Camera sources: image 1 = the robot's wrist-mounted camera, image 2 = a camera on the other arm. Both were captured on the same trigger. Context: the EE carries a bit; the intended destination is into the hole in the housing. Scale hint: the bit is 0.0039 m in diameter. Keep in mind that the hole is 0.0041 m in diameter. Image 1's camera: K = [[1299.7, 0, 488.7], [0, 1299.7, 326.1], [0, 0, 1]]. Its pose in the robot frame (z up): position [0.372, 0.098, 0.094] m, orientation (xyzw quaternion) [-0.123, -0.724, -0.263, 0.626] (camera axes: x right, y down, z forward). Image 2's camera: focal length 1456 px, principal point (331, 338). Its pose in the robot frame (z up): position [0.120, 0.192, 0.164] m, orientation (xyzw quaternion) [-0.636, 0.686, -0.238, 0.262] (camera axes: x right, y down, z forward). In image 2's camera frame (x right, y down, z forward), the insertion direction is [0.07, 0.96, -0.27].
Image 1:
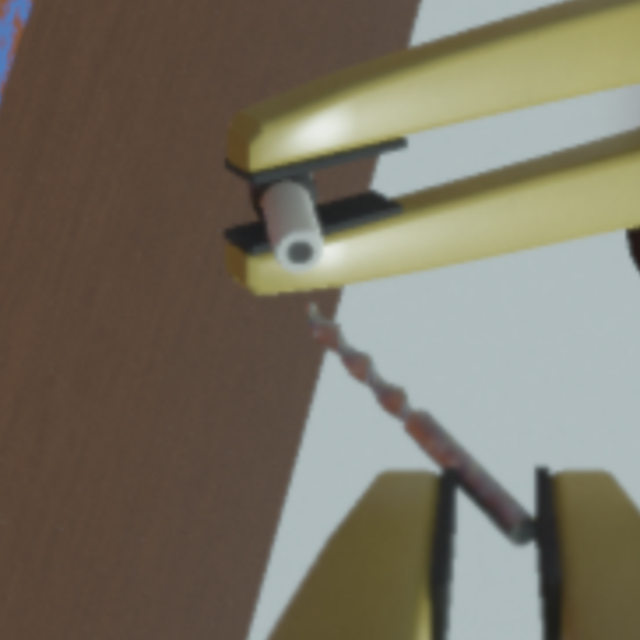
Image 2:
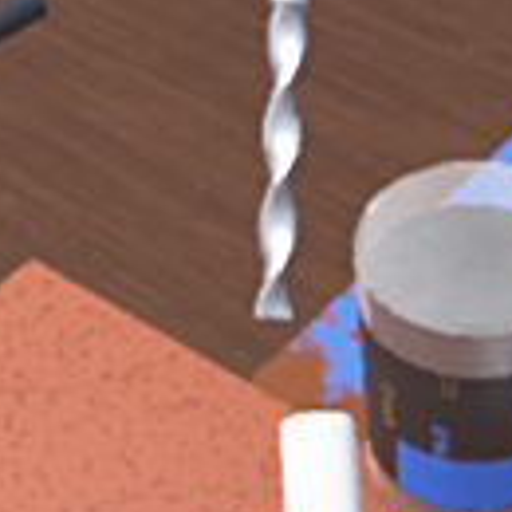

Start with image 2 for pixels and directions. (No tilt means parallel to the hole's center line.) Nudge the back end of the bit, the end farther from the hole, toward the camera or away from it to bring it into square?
Away from it
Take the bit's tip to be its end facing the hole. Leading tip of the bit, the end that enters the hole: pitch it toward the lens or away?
Toward the lens
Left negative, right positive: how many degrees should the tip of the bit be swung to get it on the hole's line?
7°
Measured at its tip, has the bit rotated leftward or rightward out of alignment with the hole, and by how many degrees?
Leftward, 7°
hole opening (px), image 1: (299, 252)
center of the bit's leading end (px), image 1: (311, 314)
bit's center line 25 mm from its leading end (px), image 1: (391, 396)
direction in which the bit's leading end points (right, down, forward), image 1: [-0.51, -0.42, 0.75]
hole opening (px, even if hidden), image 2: (317, 420)
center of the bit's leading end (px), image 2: (272, 317)
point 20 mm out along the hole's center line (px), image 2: (303, 233)
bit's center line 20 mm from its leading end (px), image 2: (282, 122)
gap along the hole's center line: 11 mm
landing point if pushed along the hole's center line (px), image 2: (279, 423)
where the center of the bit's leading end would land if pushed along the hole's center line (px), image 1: (300, 274)
